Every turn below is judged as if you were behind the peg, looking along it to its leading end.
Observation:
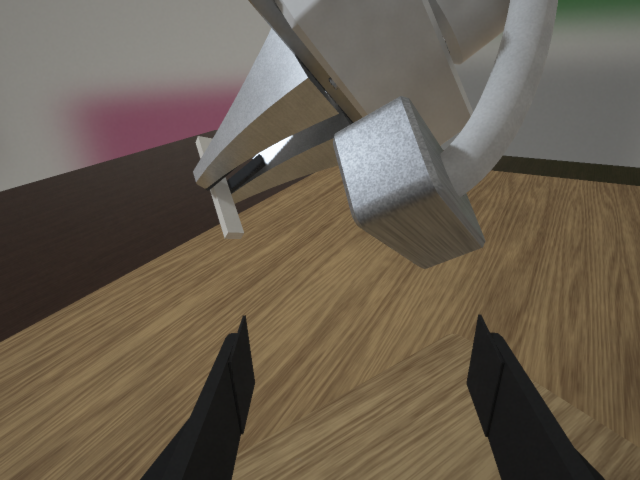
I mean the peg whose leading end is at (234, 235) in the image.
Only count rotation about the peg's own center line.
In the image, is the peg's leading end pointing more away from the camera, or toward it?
toward

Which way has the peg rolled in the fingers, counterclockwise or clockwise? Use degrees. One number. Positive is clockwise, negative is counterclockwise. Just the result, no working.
26.4
